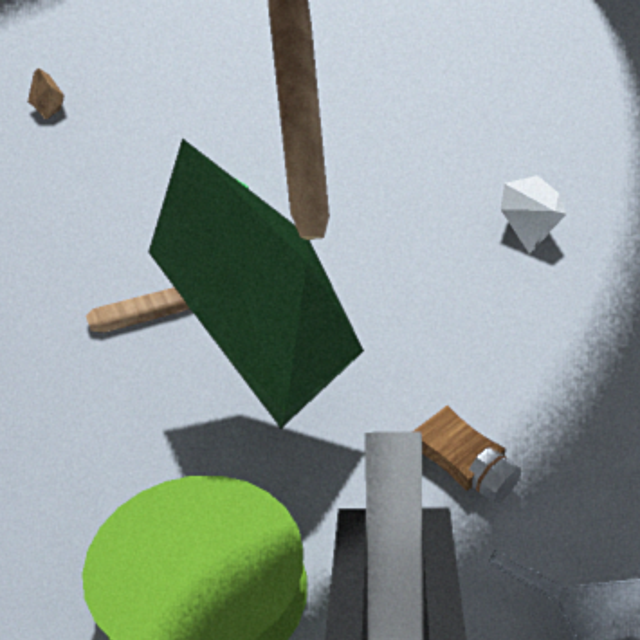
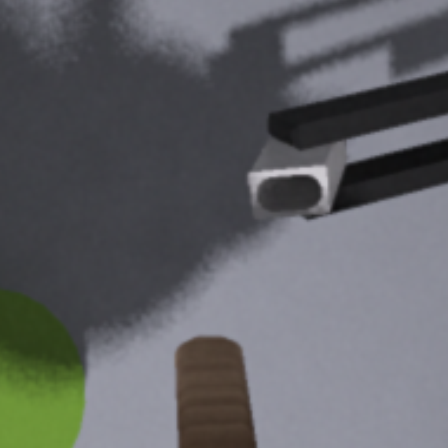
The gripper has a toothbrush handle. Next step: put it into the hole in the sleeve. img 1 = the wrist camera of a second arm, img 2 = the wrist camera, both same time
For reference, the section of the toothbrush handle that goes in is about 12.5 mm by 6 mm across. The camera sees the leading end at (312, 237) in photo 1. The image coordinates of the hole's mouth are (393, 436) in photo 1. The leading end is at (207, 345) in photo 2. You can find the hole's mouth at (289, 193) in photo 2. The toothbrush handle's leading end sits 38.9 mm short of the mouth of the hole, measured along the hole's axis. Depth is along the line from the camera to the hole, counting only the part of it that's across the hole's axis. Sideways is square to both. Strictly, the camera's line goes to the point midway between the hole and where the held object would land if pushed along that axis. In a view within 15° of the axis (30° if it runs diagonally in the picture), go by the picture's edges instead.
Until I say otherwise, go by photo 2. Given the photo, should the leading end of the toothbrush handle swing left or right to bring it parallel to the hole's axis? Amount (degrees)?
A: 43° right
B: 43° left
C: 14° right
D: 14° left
C

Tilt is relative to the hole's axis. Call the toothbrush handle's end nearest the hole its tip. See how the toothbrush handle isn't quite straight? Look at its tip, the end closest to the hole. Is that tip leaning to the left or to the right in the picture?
Left

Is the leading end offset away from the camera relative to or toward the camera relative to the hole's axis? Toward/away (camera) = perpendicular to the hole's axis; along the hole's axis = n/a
Away

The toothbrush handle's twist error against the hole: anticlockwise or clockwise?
The twist error is clockwise.
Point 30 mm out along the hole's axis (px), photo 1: (391, 266)
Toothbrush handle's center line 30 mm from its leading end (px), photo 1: (294, 58)
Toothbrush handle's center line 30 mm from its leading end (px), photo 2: (216, 431)
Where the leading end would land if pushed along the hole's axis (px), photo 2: (244, 267)
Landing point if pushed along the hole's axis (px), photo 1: (316, 441)
